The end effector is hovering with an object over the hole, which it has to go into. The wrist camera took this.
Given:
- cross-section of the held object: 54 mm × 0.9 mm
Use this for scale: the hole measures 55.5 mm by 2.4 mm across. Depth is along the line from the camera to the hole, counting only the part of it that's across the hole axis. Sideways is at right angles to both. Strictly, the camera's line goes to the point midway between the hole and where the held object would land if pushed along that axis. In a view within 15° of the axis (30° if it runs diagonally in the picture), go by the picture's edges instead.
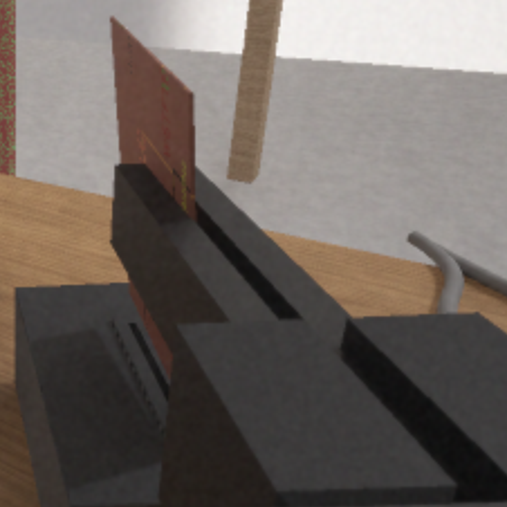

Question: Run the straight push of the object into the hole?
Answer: No. Tilt the object's tail end 6° right and 8° away from the camera, pivoting on its tip. Move the object 1.2 mm right and 3.0 mm towards the camera. Then guide it straight in.
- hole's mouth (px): x=161, y=381
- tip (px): x=159, y=354
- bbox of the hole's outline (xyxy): [127, 322, 207, 460]
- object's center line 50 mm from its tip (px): x=151, y=194
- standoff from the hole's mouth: 6.4 mm
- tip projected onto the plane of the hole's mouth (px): x=157, y=374
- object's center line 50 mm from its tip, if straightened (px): x=175, y=182
